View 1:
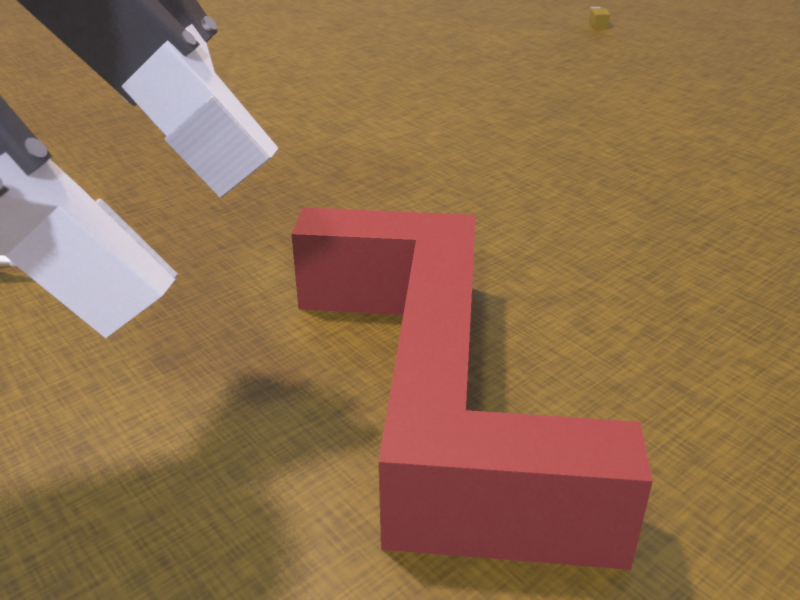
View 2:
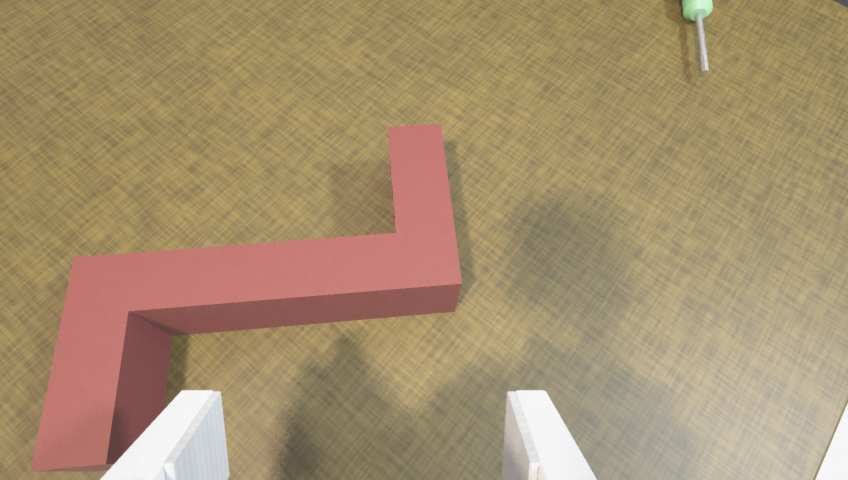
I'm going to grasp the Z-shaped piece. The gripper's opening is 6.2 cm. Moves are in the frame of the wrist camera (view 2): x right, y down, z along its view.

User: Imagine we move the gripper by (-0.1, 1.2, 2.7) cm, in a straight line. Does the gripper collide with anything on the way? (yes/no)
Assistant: no

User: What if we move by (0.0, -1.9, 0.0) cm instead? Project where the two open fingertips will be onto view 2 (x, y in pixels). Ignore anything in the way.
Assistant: (225, 350) and (504, 351)

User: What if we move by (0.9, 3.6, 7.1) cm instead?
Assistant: (327, 458) and (498, 457)
